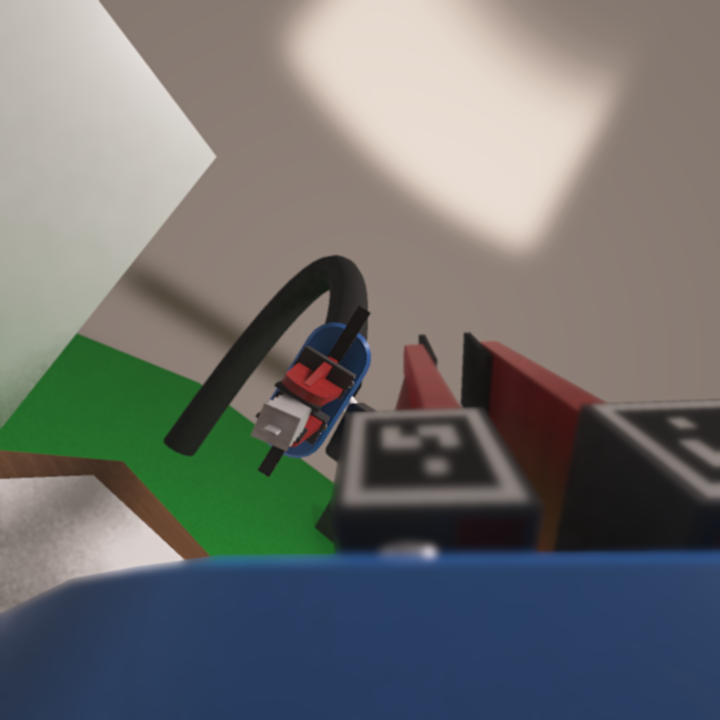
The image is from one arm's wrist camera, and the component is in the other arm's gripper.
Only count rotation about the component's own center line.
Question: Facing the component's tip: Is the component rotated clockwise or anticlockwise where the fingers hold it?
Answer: Anticlockwise
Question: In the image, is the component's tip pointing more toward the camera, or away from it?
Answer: Toward
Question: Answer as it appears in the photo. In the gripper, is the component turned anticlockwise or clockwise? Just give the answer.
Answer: Anticlockwise
